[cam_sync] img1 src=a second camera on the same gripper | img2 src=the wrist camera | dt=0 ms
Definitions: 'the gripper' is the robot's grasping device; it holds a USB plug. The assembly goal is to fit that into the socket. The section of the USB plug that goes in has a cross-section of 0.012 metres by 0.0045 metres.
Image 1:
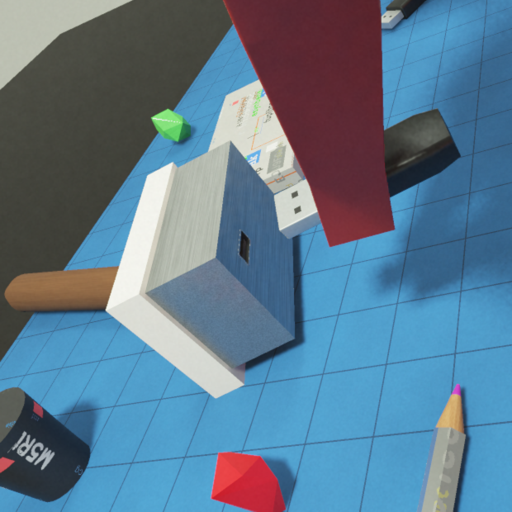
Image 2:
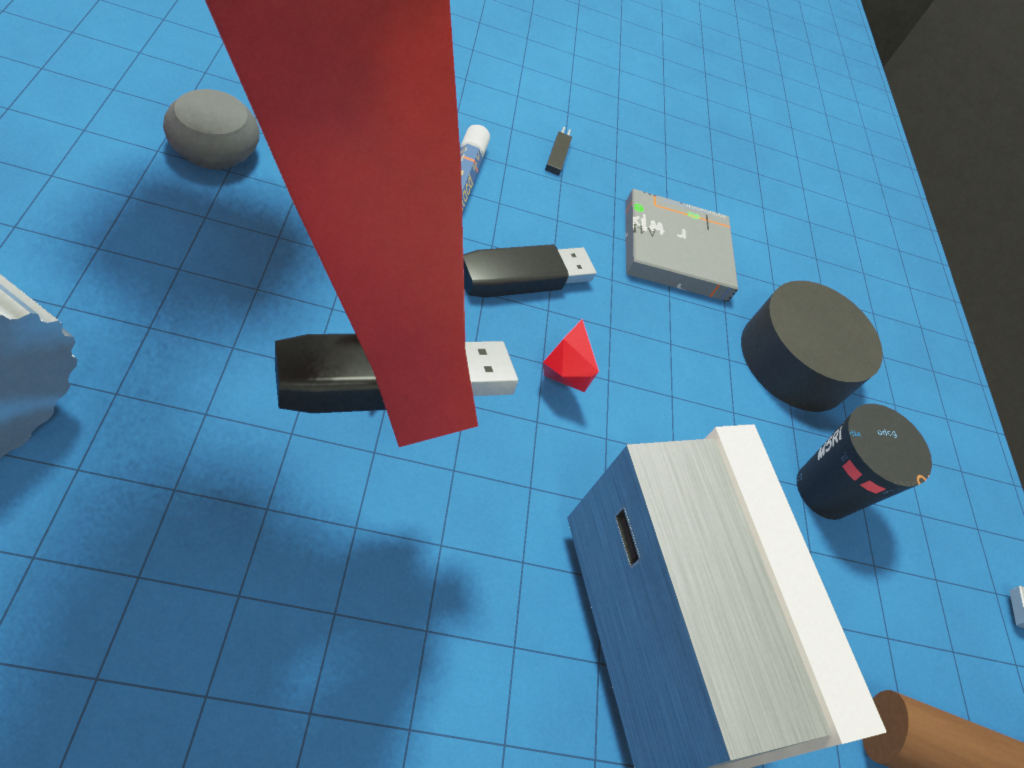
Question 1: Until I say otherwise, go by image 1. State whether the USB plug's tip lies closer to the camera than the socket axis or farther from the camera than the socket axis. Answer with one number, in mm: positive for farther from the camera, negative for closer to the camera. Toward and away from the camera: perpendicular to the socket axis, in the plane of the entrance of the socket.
-39.7
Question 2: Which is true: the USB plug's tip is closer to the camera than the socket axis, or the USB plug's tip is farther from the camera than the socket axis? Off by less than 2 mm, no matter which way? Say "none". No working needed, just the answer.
Closer
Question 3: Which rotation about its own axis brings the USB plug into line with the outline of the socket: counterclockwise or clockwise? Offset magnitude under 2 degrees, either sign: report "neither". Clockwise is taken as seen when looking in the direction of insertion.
Clockwise
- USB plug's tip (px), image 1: [281, 217]
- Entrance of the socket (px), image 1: [244, 247]
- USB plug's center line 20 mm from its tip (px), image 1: [351, 181]
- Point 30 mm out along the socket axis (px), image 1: [327, 205]
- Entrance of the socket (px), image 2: [627, 537]
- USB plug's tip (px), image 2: [508, 367]
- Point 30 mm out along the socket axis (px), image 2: [504, 552]
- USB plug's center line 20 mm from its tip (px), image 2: [416, 370]
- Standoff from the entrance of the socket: 28.6 mm
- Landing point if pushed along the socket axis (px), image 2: [628, 364]
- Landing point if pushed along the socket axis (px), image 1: [183, 266]
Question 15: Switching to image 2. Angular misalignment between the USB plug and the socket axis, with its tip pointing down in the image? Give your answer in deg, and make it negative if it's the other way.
0
